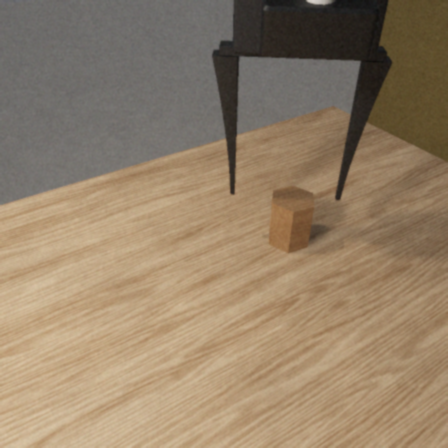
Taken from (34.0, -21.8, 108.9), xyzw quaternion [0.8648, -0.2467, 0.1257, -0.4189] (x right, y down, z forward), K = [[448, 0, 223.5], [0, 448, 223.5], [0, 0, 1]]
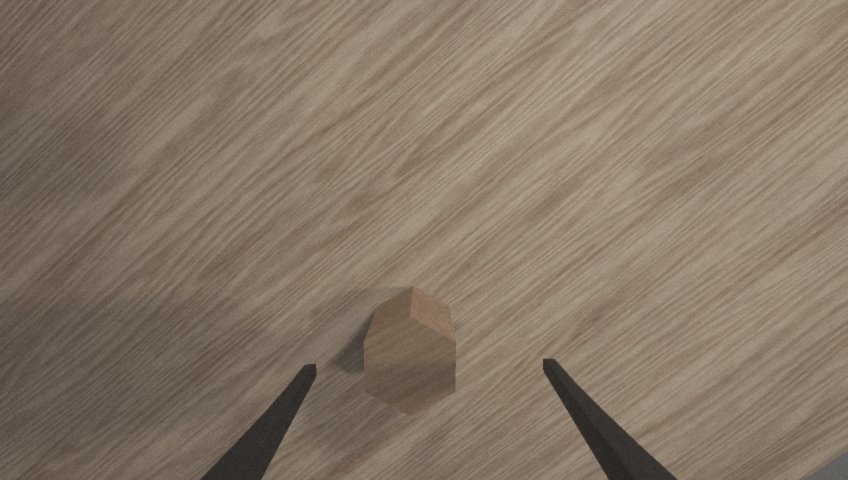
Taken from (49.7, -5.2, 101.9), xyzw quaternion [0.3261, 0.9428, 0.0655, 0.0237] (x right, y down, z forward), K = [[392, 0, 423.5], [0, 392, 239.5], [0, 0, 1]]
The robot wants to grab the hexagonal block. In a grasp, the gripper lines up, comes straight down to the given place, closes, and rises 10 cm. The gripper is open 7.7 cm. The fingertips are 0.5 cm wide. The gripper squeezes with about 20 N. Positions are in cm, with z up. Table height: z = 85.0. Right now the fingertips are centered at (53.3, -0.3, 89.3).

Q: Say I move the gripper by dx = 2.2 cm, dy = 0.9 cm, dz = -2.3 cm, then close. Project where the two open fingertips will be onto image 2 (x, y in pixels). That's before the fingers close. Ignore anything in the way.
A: (305, 391) and (495, 386)

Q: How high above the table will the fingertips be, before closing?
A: 2.0 cm

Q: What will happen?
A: A finger catches its edge, and pushes it aside.
